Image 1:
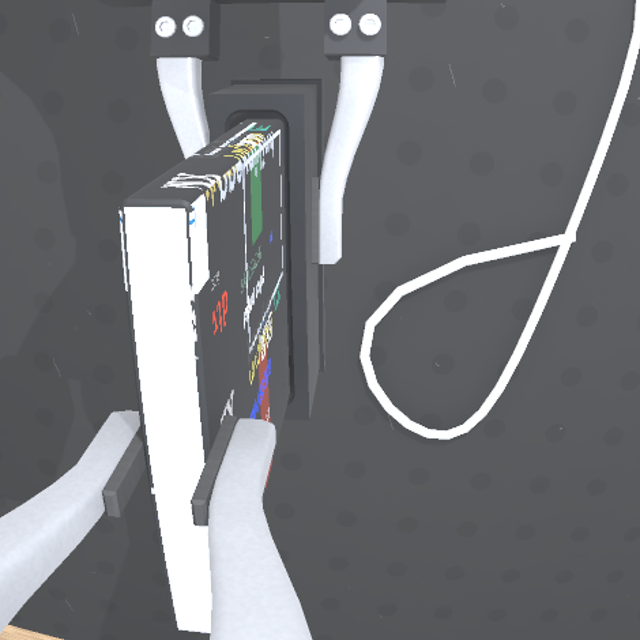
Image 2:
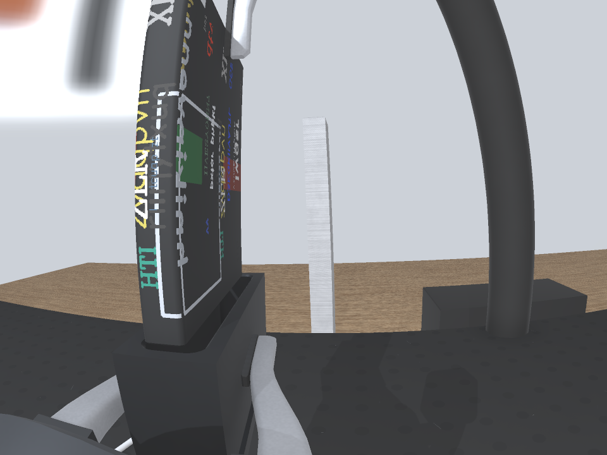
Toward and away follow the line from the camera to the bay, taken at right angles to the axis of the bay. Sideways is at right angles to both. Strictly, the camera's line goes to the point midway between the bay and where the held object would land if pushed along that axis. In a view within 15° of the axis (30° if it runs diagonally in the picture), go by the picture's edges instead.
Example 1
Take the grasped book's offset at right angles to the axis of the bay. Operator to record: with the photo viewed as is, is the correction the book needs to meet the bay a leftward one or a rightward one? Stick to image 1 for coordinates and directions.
Leftward

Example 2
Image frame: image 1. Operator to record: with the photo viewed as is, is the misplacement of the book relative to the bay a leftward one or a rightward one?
Rightward

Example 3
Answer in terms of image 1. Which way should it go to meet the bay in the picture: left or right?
Left

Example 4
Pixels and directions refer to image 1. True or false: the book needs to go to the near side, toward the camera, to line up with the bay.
False

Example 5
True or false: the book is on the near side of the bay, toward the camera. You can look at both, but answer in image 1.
True
